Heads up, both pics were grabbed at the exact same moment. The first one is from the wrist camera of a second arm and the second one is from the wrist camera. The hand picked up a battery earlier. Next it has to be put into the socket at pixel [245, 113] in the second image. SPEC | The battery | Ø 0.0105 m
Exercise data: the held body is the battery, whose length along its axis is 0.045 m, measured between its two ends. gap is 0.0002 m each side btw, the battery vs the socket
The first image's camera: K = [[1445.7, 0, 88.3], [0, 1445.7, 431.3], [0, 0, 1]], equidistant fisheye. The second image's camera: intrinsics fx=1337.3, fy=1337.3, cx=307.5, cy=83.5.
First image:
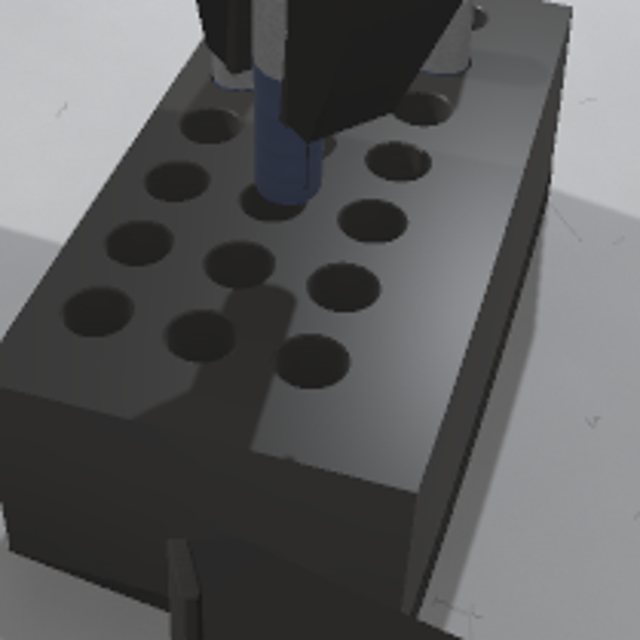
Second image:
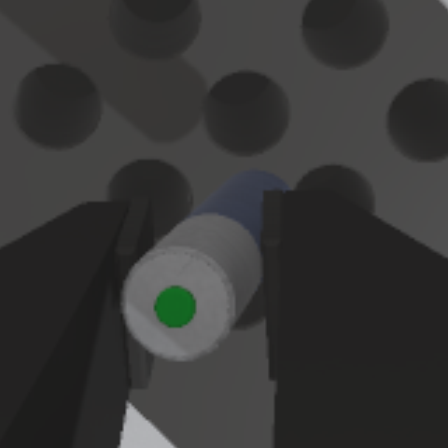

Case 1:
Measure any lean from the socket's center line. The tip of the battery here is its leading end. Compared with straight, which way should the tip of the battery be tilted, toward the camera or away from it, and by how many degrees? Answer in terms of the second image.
Toward the camera, 9°

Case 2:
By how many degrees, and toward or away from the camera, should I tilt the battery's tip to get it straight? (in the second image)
9 degrees, toward the camera.

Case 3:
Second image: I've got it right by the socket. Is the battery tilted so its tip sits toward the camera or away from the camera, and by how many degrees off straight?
Tip away from the camera, 9°

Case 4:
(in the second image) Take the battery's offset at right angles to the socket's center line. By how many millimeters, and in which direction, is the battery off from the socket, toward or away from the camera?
9 mm away from the camera

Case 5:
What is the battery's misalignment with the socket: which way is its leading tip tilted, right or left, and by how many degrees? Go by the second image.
Right, 11 degrees
